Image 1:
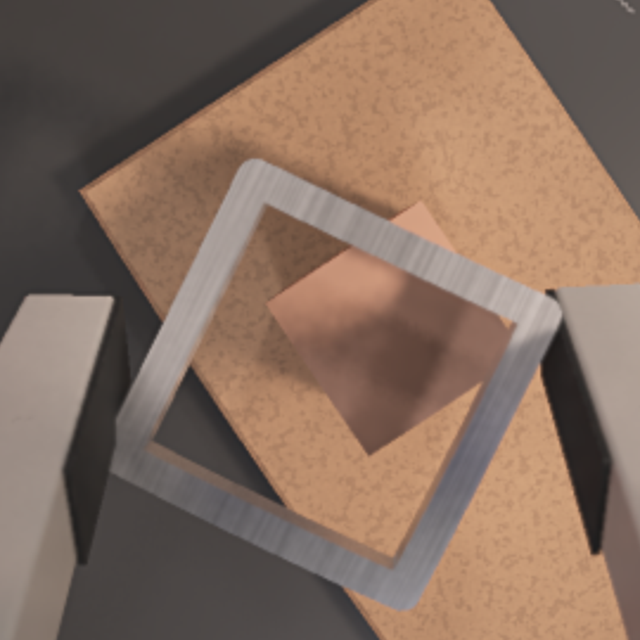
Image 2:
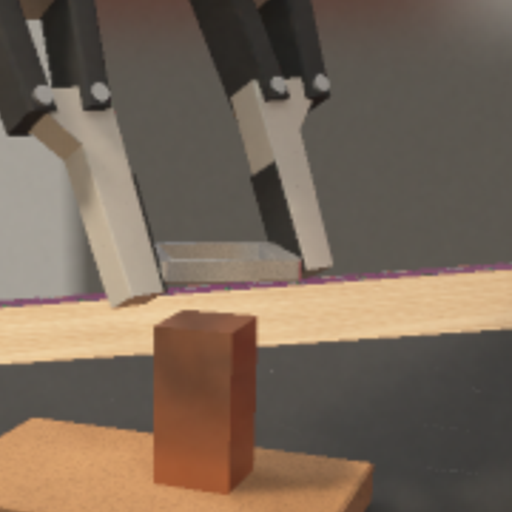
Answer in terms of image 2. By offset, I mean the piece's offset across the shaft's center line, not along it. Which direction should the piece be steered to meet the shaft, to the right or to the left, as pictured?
It should be steered to the left.

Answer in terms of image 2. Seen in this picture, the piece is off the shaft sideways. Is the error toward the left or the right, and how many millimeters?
Toward the right, 2.7 mm

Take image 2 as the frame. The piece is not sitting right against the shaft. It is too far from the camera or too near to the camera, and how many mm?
Too far from the camera, by 7.8 mm.

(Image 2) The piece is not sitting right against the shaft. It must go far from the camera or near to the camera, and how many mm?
Near to the camera, by 7.8 mm.
